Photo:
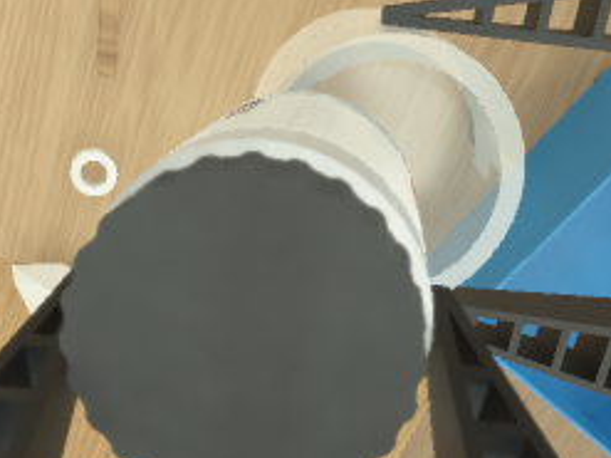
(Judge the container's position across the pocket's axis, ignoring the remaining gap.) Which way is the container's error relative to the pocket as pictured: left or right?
Left
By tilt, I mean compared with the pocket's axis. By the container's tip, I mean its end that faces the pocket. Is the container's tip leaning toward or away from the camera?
It's leaning away from the camera.
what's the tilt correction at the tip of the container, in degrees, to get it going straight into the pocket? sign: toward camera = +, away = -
+5.9°
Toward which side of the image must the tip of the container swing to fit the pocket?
Left
